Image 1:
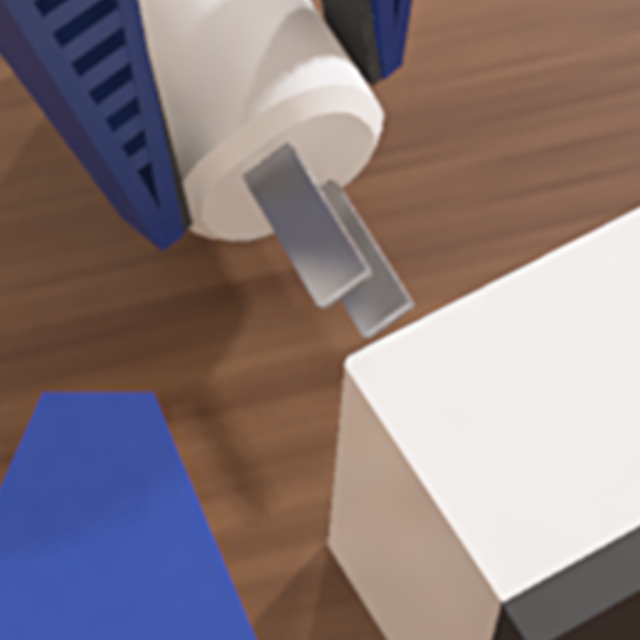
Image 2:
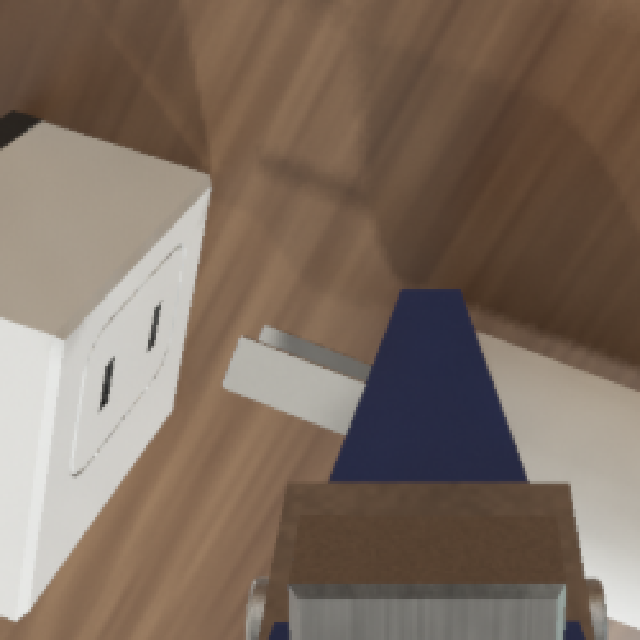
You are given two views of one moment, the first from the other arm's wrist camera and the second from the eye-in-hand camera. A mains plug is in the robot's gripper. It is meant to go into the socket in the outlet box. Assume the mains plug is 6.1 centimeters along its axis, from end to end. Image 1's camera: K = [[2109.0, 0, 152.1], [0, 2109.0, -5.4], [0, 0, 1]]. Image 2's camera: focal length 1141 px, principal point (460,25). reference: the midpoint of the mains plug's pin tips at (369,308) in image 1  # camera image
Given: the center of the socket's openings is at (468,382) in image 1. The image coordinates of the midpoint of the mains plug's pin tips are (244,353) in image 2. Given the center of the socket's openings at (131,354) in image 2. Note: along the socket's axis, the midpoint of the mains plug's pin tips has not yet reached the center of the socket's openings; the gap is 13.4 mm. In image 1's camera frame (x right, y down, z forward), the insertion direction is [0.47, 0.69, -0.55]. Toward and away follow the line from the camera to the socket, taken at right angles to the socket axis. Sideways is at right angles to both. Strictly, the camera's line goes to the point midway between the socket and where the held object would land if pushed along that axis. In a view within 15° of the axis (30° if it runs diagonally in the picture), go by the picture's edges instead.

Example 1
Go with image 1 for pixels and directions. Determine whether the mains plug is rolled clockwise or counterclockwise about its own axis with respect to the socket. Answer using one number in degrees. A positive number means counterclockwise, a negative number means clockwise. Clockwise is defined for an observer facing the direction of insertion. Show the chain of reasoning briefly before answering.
Across its tip, its midline runs from (345,325) to (393,290)
Matched to the socket, that would run from (342,319) to (395,296)
So it's rolled about 27° clockwise
Answer: -27
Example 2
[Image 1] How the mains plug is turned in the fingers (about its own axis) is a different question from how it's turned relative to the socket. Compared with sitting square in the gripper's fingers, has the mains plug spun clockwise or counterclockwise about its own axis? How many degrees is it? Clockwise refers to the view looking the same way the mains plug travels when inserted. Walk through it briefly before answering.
Across its tip, its midline runs from (345,325) to (393,290)
Square in the fingers, that would run from (342,320) to (395,296)
So it's rolled about 27° clockwise
Answer: clockwise, 27°
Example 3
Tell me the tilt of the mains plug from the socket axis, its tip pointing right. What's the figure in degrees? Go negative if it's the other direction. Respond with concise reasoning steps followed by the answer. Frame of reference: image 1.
Tip at (369,308)
30 mm back along its center line: (239,96)
If it were straight, that would be at (227,102)
The difference has a component of 12.6 px right
At about 8.89 px/mm, that's 12.6 / 8.89 = 1.4 mm
Its tail end leans asin(1.4 / 30) = 3° that way, so its tip points left
Answer: -3
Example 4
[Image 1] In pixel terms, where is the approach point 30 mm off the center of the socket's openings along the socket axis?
(314,163)
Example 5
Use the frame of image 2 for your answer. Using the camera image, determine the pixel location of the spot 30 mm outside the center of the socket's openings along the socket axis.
(356,430)
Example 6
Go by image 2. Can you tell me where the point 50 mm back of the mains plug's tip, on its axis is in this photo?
(622,499)
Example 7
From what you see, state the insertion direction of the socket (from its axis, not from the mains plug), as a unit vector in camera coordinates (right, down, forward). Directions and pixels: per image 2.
[-0.95, -0.28, 0.12]
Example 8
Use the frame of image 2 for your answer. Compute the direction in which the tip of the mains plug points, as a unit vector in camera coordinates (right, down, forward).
[-0.94, -0.33, 0.10]
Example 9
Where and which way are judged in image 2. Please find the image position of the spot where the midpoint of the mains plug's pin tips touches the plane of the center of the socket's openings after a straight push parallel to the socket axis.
(146,320)
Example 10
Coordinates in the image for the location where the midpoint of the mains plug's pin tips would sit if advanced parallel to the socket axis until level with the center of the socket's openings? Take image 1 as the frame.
(439,410)
